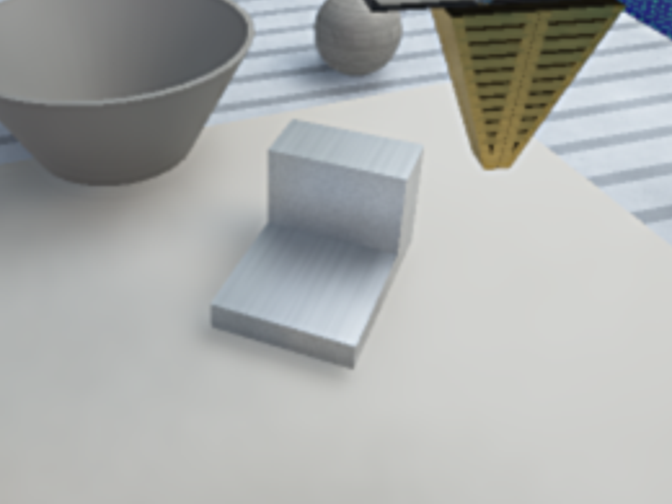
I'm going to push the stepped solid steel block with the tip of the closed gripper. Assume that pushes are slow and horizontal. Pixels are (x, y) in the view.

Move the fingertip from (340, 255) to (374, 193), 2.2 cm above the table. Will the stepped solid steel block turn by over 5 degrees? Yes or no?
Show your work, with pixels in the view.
In the view, it goes mostly up.
The center of mass is at (331, 226). Projected to the push's height, it's at (331, 219).
The push's line passes right of the center of mass.
Pushing up, right of the center of mass, turns it counterclockwise.
Answer: Yes
